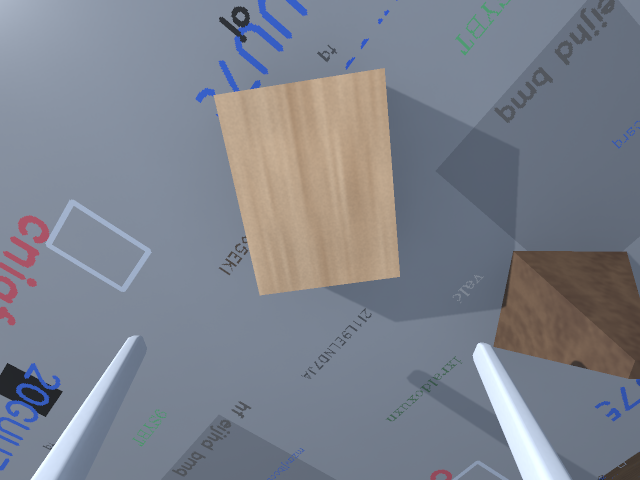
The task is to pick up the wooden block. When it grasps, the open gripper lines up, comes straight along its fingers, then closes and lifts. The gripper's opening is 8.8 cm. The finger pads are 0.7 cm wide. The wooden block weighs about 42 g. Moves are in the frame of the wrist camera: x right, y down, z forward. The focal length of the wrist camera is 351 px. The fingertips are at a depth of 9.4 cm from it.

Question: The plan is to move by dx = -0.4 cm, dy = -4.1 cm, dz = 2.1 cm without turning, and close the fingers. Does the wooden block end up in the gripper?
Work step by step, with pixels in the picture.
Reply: Open fingertips: (163, 198) and (433, 206)
Their height above the table: 1.3 cm
Way in: clear.
The fingers overlap it by 1.5 cm from their tips.
Width at the pads: 4.4 cm
Once gripped, the pads press on it about 5° from head-on.
Weight: about 42 g
Center of mass: (315, 185)
The pads can hold that.
Answer: Yes
